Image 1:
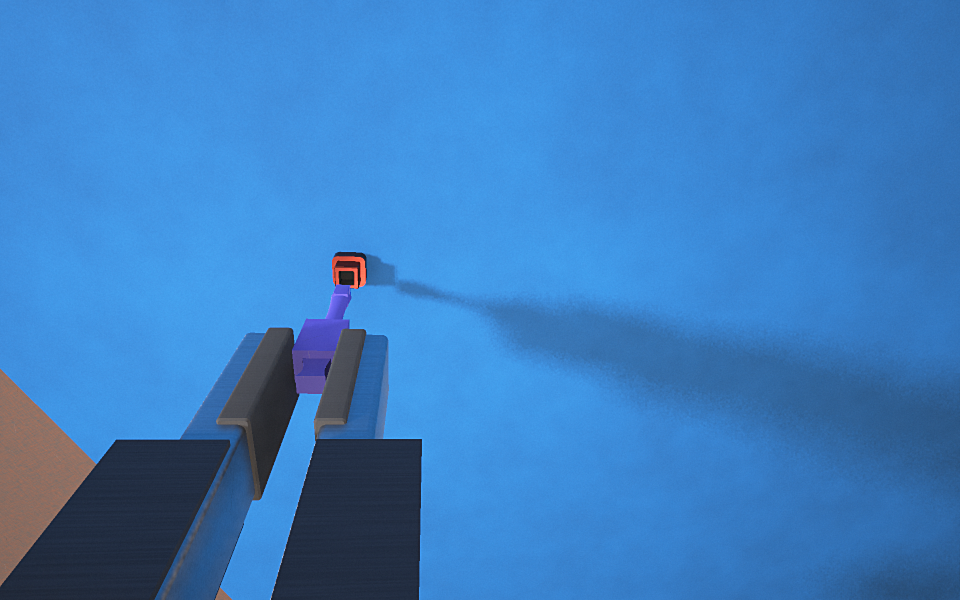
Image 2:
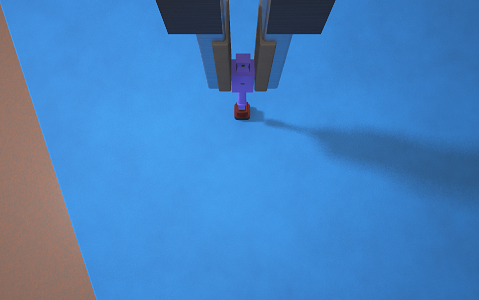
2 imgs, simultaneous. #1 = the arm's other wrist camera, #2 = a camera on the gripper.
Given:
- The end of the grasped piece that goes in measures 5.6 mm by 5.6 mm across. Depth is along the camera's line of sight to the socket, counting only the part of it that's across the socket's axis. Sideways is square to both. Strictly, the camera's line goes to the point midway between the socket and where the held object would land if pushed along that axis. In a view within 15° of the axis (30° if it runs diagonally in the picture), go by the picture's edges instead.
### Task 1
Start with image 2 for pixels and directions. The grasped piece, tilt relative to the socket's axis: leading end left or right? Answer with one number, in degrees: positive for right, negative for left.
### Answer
0
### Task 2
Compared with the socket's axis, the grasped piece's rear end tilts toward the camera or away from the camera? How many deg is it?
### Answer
0°
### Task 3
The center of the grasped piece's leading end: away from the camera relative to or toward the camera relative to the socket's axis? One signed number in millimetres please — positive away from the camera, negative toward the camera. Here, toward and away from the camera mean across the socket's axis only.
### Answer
-2.8
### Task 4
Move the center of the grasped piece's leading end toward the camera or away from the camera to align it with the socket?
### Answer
Away
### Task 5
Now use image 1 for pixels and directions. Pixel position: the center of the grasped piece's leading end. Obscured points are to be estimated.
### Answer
(343, 290)
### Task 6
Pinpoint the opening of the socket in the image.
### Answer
(346, 278)
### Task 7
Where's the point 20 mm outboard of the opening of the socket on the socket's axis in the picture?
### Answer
(339, 298)
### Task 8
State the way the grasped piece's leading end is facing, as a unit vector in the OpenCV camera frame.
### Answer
[-0.08, -0.44, 0.90]
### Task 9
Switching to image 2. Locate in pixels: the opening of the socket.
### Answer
(242, 106)
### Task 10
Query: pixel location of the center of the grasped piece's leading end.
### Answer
(241, 106)
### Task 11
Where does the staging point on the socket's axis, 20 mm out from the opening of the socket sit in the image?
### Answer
(242, 95)
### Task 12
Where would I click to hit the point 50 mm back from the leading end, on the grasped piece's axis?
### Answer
(242, 73)
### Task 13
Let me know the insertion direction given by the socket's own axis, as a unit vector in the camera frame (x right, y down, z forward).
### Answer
[0.00, 0.26, 0.97]
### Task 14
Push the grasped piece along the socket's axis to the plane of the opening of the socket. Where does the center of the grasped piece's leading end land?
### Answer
(241, 110)
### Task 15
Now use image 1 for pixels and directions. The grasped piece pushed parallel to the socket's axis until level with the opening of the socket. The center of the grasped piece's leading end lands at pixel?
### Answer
(345, 284)
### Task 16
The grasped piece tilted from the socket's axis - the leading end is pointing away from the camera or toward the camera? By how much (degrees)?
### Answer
0°
